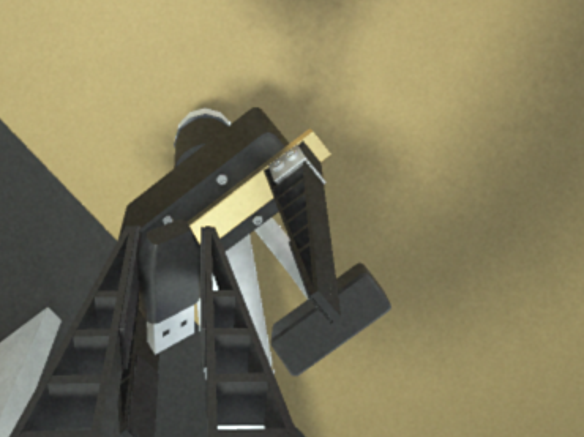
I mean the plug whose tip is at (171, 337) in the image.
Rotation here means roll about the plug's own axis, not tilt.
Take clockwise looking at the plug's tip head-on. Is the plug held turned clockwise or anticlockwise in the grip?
clockwise
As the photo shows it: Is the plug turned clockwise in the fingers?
no
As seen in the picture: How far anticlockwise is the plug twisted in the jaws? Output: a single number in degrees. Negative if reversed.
32
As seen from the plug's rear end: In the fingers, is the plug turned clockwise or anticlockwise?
anticlockwise
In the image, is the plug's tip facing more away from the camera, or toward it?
away
